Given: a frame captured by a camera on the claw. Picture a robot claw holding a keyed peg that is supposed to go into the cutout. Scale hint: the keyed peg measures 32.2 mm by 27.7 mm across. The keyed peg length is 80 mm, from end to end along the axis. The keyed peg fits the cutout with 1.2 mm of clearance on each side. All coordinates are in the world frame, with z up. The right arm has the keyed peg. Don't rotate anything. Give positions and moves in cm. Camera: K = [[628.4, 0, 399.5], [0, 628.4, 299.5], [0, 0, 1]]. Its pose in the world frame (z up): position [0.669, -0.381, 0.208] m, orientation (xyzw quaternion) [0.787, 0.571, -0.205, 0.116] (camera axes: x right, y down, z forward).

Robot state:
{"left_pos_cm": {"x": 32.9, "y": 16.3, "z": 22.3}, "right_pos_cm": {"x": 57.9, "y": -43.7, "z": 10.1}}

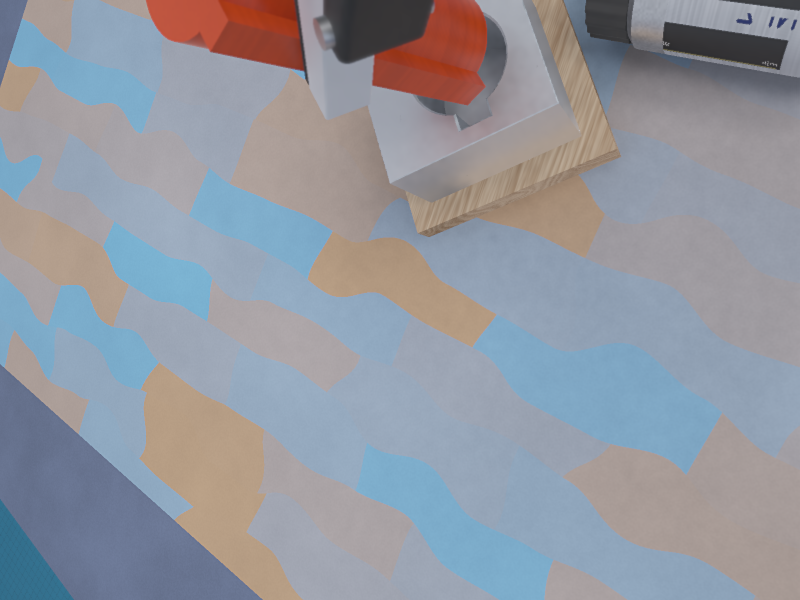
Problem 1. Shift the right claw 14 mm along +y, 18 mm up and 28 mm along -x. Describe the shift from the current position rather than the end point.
{"x": -2.8, "y": 1.4, "z": 1.8}
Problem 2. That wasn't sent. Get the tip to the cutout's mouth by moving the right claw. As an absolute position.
{"x": 57.9, "y": -43.8, "z": 9.1}
